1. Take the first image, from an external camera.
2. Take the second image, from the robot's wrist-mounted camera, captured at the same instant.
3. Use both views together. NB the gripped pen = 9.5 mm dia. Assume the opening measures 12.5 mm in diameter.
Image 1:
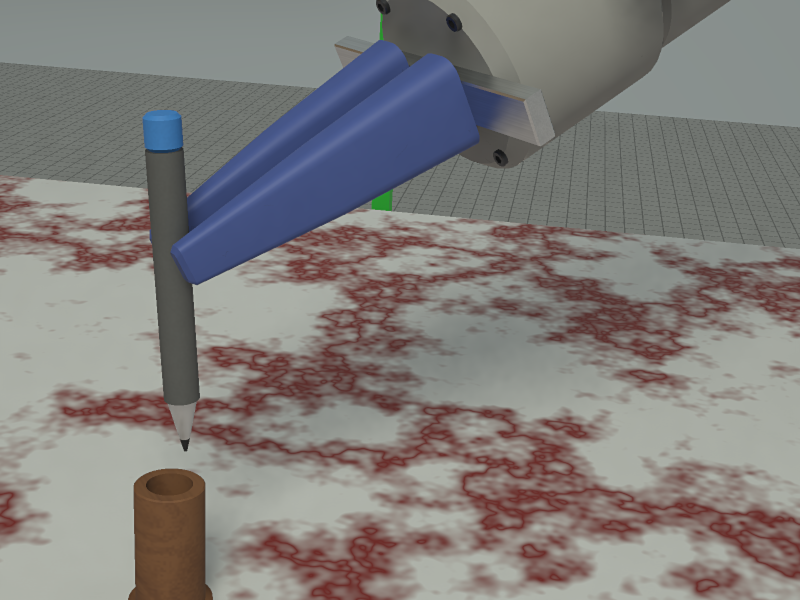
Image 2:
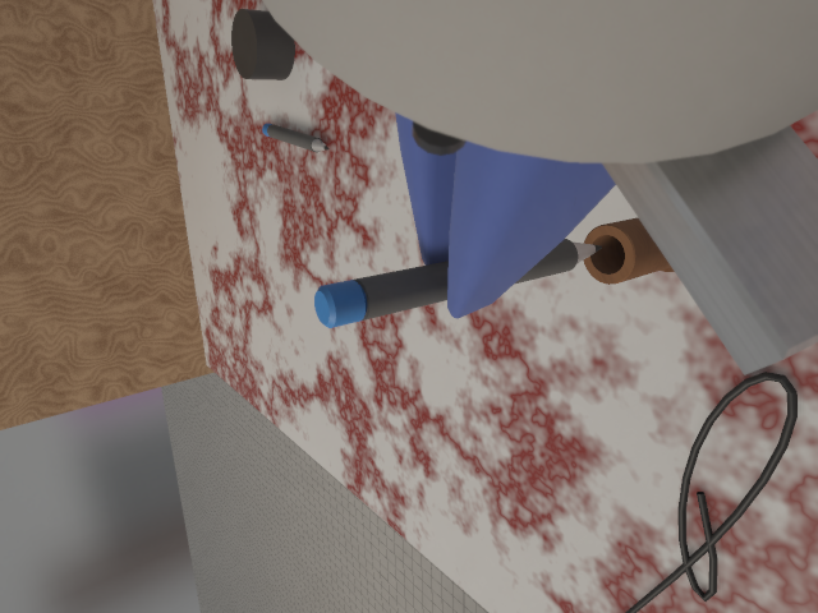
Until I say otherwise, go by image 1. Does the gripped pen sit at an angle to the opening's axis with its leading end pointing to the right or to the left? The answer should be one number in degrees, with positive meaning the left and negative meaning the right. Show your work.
Leading end at (185, 450)
50 mm back along its center line: (173, 274)
If it were straight, that would be at (184, 274)
The difference has a component of 11.8 px to the left
At about 3.97 px/mm, that's 11.8 / 3.97 = 3.0 mm
Its back end leans asin(3.0 / 50) = 3° that way, so its leading end points to the right
Answer: -3
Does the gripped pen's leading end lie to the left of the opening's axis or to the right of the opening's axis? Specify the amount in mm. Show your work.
Leading end at (185, 450), opening at (169, 484)
Gap along the axis ≈ 8.5 mm
Pushed straight in, it lands at (185, 478)
Its miss has a component of 16.2 px to the right
Scale that way ≈ 3.77 px/mm
Offset = 16.2 / 3.77 = 4.3 mm
Answer: 4.3 mm right
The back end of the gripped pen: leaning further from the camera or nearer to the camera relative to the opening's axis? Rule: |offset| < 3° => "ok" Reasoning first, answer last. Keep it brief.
If it were straight, the gripped pen would be seen about 63° from end-on
It's seen about 64° from end-on
Its back end leans 64 - 63 = 1° further from the camera, so its leading end points nearer to the camera
Answer: ok
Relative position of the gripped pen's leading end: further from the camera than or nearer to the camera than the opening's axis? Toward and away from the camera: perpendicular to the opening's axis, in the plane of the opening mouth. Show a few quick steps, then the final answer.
Image 1: leading end at (185, 450), opening at (169, 484)
Image 2: leading end at (600, 247), opening at (607, 254)
Let g be the gap along the axis, d the offset away from image 1's camera, and s the offset to the right in image 1
s ≈ 4.3 mm
In image 1 it looks 8.8 mm out along the axis: 0.88 g + 0.47 d = 8.8
In image 2 it looks -2.7 mm across the axis (down is positive): -1.0 d + 0.05 s = -2.7
Solving: g = 8.4 mm, d = 2.9 mm
Answer: further
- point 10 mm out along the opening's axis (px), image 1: (169, 450)
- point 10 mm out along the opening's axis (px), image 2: (587, 259)
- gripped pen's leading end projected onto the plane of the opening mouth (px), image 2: (617, 243)
